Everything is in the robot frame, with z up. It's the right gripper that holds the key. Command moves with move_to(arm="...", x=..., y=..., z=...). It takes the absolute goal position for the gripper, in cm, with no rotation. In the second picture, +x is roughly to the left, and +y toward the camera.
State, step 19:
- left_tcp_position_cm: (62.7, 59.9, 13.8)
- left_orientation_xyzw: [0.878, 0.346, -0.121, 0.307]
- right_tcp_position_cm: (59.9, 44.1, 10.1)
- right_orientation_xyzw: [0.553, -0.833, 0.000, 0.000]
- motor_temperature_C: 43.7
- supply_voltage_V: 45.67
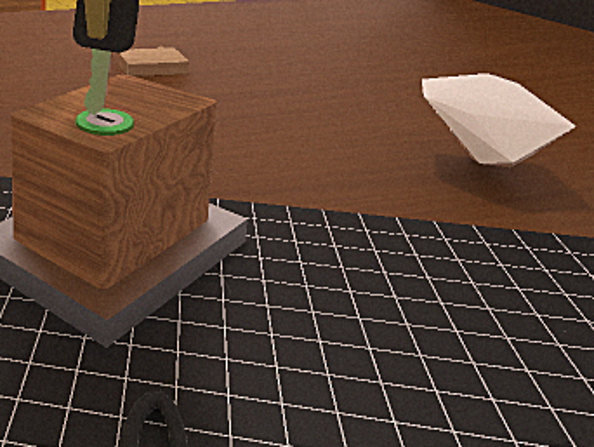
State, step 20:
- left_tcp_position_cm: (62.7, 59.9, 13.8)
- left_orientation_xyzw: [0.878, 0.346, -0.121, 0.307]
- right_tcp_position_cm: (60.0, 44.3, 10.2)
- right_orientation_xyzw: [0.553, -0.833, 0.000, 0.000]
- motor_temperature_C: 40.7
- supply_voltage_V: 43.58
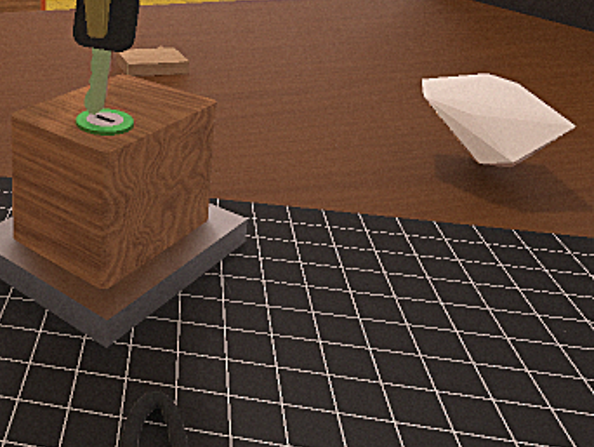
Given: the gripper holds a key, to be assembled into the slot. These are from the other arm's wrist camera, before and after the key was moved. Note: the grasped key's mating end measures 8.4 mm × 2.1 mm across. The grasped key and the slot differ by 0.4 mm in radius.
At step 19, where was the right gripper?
(59.9, 44.1, 10.1)
